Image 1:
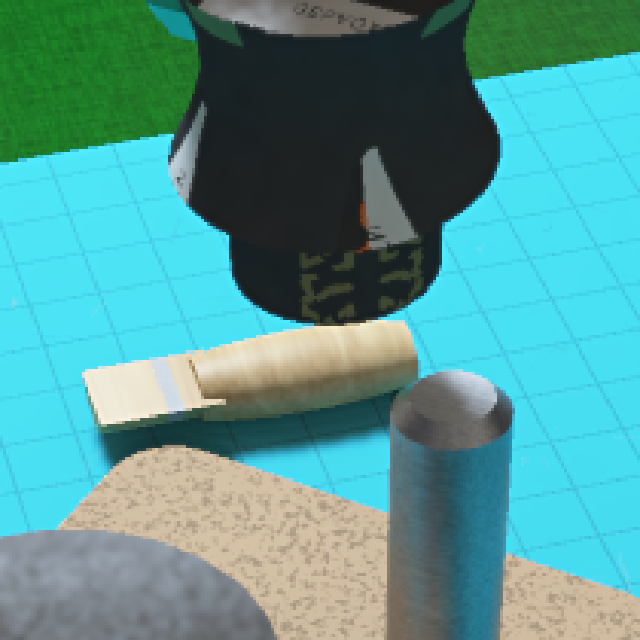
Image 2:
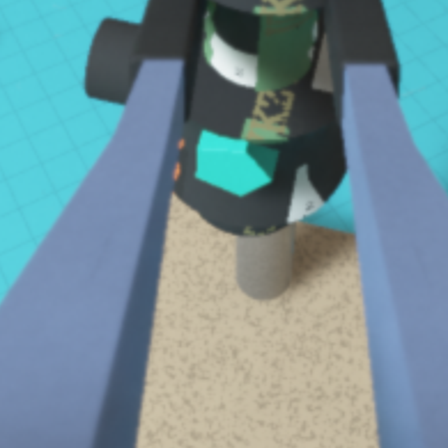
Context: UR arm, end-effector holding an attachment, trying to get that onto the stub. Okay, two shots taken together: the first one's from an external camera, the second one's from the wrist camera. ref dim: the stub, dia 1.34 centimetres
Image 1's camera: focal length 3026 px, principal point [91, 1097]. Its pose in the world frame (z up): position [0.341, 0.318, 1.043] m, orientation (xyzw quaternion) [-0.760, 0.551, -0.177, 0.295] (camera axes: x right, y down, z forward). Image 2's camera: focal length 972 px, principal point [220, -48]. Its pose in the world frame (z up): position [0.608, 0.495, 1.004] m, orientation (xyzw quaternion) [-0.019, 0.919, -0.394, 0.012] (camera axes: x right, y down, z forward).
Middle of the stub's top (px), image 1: [453, 396]
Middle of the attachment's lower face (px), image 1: [335, 261]
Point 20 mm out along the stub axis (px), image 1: [460, 238]
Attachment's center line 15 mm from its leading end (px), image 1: [333, 140]
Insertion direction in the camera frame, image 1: [0.06, 0.64, 0.76]
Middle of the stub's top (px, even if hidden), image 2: [269, 153]
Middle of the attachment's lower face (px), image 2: [247, 181]
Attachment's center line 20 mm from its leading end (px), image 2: [253, 116]
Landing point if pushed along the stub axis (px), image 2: [246, 216]
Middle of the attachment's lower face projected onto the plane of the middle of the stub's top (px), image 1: [335, 353]

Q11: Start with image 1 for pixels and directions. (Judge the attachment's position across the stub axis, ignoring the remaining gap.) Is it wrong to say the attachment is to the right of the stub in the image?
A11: Yes

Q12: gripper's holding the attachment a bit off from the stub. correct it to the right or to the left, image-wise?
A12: to the right

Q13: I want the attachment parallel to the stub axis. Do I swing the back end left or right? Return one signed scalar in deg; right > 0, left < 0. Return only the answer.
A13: 1.2

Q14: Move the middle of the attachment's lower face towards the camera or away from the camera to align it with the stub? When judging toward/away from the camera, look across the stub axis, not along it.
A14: Towards

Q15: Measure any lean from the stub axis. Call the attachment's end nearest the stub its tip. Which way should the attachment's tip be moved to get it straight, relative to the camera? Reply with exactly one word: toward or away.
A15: toward

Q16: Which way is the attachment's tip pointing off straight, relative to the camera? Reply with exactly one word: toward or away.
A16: away
